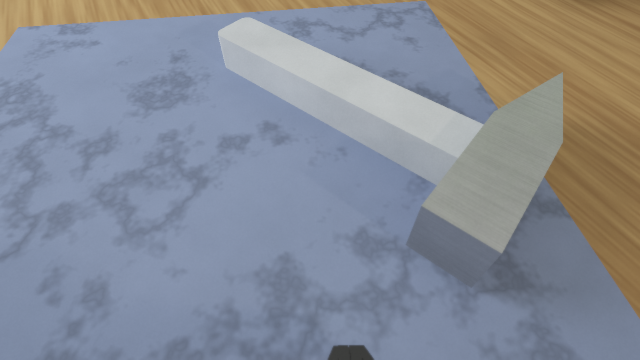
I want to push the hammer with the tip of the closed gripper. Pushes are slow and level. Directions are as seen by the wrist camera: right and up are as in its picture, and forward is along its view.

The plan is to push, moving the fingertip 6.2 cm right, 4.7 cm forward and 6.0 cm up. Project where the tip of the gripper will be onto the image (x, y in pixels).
(474, 178)

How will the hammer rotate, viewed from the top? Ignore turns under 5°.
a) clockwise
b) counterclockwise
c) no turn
c

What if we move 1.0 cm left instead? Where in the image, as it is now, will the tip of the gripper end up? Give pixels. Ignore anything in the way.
(317, 358)

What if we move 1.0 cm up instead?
(348, 328)

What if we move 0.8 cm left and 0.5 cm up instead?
(323, 344)
